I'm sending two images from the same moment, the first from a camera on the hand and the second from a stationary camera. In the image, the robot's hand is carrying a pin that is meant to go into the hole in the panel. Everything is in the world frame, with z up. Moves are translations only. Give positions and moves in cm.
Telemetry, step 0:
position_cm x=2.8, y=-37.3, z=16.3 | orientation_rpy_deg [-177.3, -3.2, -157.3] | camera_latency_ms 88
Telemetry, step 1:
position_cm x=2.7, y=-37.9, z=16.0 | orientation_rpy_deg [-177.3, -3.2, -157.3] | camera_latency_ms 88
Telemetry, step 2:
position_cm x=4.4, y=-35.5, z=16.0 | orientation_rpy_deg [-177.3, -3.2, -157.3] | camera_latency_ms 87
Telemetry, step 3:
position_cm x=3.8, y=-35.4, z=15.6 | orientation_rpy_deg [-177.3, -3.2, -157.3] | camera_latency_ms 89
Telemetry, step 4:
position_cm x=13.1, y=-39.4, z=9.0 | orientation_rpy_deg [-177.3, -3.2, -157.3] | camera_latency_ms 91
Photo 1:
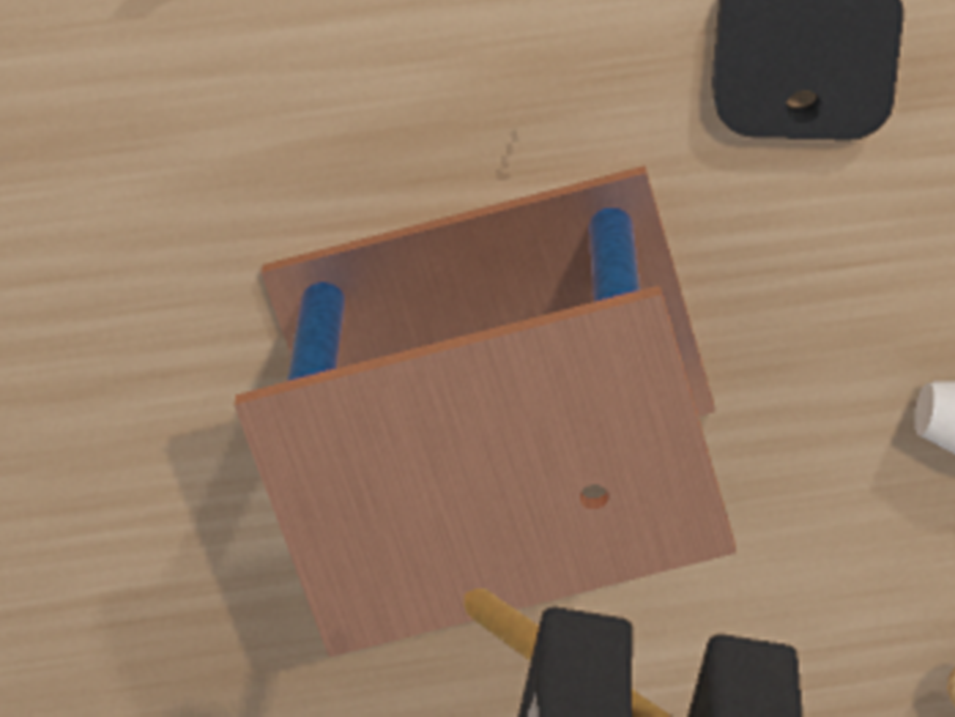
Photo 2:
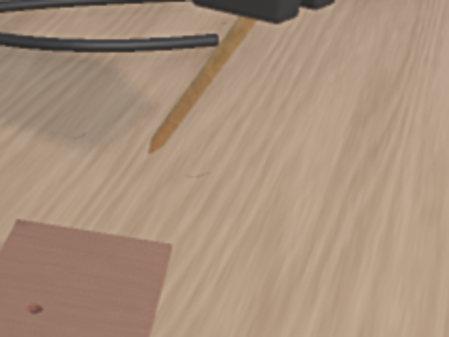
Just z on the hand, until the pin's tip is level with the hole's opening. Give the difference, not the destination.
x=0.0, y=0.0, z=-3.0

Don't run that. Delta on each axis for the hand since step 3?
x=9.3, y=-4.0, z=-6.6

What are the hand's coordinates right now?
x=13.1, y=-39.4, z=9.0

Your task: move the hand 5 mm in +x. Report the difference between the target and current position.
x=0.5, y=0.0, z=0.0
